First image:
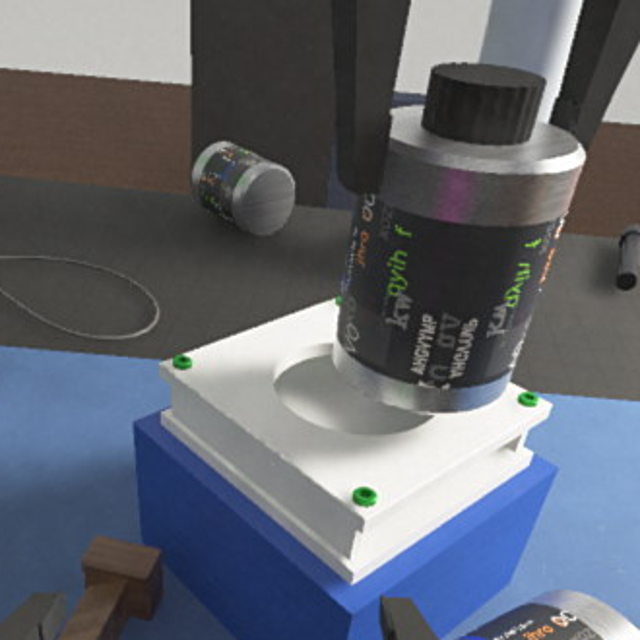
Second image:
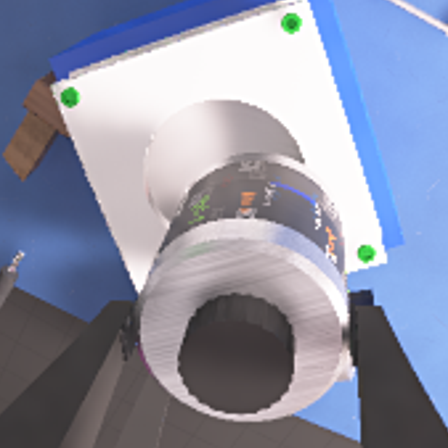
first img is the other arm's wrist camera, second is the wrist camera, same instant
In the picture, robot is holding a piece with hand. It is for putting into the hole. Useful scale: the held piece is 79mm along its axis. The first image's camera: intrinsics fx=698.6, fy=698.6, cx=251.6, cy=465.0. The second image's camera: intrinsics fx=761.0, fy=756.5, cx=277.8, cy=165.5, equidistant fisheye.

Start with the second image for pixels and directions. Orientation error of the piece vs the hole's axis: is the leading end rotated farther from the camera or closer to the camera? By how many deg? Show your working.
If it were straight, the piece would be seen about 24° from end-on
It's seen about 24° from end-on
Its tail end leans 24 - 24 = 0°
Final answer: 0°
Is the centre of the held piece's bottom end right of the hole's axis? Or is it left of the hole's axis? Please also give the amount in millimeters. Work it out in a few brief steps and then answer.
Leading end at [259, 228], hole at [224, 179]
Gap along the axis ≈ 11.0 mm
Pushed straight in, it lands at [262, 215]
Its miss has a component of 46.1 px right
Scale that way ≈ 3.08 px/mm
Offset = 46.1 / 3.08 = 15.0 mm
Final answer: 15.0 mm right
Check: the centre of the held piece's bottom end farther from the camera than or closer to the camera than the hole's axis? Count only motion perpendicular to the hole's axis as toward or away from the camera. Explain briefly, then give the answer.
The second image: leading end at [259, 228], hole at [224, 179]
The first image: leading end at [418, 368], hole at [357, 384]
Let g be the gap along the axis, d the offset away from the second image's camera, and s the offset to the right in the second image
s ≈ 15.0 mm
In the second image it looks 11.0 mm out along the axis: 0.36 g + 0.93 d - 0.08 s = 11.0
In the first image it looks 7.4 mm out along the axis: 0.85 g - 0.5 d + 0.17 s = 7.4
Solving: g = 10.9 mm, d = 8.9 mm
Final answer: farther
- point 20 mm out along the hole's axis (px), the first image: [366, 327]
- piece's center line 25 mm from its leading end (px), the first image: [436, 291]
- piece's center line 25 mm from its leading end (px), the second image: [253, 263]
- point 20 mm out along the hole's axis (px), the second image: [216, 201]
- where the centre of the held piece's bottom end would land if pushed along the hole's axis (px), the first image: [410, 398]
